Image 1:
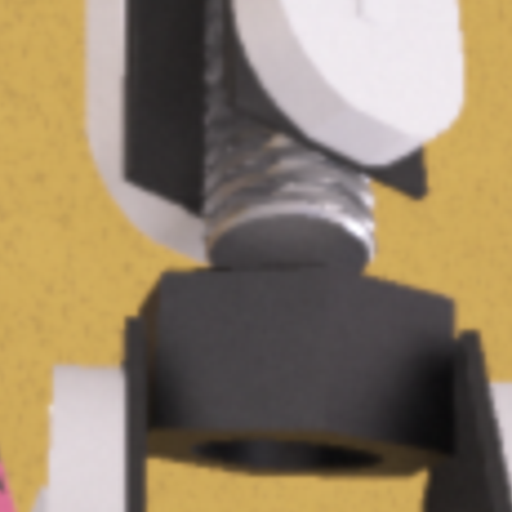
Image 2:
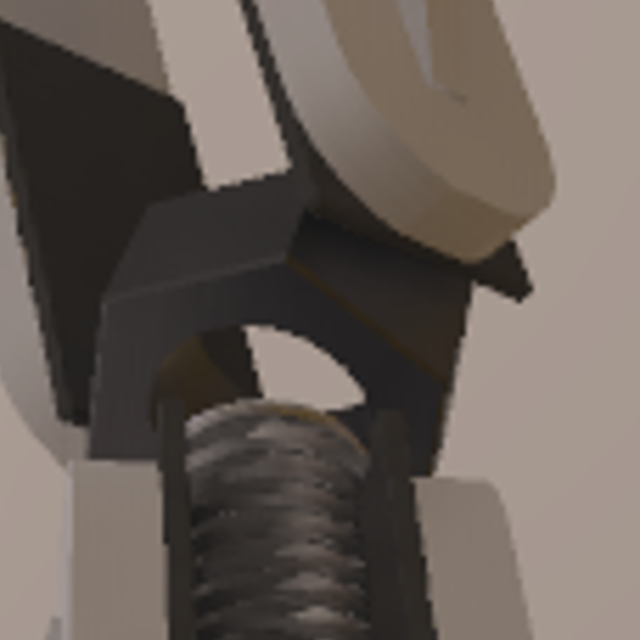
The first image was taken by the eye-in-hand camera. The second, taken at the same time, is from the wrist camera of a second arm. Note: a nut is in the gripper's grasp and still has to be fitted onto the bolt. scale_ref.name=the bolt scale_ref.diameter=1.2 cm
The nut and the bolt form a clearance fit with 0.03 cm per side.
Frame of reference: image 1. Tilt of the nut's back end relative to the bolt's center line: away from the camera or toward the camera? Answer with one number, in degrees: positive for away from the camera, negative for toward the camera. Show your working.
If it were straight, the nut would be seen about 60° from end-on
It's seen about 77° from end-on
Its back end leans 77 - 60 = 17° away from the camera, so its leading end points toward the camera
So: 17
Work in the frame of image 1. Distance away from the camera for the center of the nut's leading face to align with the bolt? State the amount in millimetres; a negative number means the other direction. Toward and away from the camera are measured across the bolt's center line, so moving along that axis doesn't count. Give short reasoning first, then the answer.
Image 1: leading end at [291, 300], bolt at [289, 256]
Image 2: leading end at [260, 423], bolt at [264, 470]
Let g be the gap along the axis, d the offset away from image 1's camera, and s the offset to the right in image 1
s ≈ 0.1 mm
In image 1 it looks 2.9 mm out along the axis: 0.86 g + 0.52 d = 2.9
In image 2 it looks 2.5 mm out along the axis: 0.74 g - 0.51 d - 0.42 s = 2.5
Solving: g = 3.4 mm, d = 0.0 mm
So: 0.0
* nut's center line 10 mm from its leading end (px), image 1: [286, 452]
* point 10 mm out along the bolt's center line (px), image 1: [292, 390]
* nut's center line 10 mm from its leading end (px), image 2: [296, 323]
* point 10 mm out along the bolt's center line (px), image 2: [258, 336]
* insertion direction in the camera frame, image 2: [-0.04, 0.57, -0.82]
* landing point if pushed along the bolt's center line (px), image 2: [262, 470]
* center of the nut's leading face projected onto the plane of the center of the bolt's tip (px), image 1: [290, 256]
